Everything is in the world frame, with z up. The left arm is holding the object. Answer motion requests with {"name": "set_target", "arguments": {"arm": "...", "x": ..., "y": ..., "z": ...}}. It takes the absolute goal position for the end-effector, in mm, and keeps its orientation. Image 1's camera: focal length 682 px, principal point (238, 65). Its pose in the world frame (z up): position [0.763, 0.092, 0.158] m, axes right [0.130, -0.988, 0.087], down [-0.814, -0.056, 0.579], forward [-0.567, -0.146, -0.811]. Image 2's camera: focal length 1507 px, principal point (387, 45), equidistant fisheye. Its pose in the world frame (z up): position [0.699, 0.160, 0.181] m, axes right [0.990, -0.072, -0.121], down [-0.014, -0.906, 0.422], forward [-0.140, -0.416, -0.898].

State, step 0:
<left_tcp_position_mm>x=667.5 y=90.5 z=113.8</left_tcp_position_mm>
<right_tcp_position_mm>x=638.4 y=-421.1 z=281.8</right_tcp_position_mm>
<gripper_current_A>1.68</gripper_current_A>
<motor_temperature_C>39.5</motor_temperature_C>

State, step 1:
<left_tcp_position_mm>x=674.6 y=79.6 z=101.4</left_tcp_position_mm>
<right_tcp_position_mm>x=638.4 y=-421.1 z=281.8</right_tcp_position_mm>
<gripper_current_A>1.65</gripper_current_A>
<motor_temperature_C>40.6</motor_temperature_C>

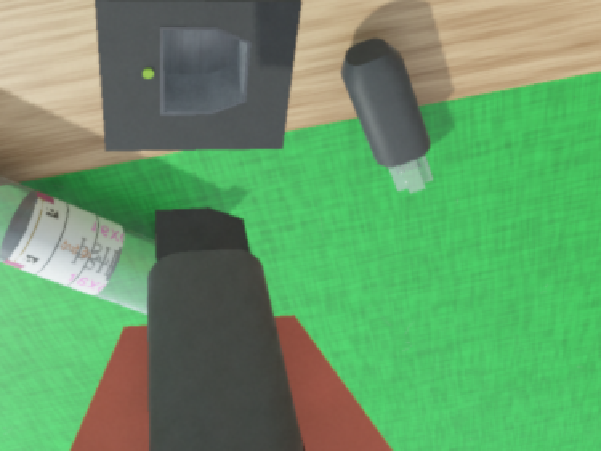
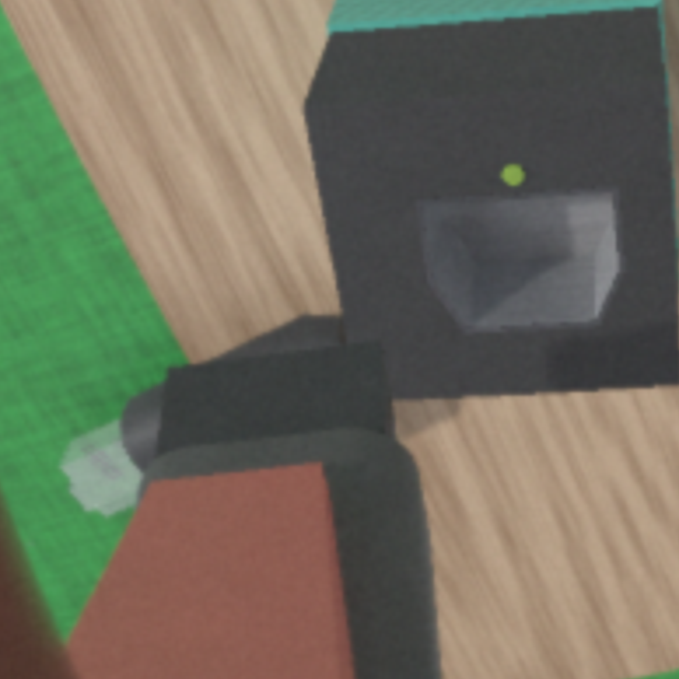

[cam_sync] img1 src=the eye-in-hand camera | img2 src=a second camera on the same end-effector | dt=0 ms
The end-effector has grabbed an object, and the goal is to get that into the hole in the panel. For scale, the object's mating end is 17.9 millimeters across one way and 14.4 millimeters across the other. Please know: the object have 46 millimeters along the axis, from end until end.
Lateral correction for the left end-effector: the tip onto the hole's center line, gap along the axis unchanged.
{"name": "set_target", "arguments": {"arm": "left", "x": 693.4, "y": 79.5, "z": 101.4}}

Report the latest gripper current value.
1.65 A
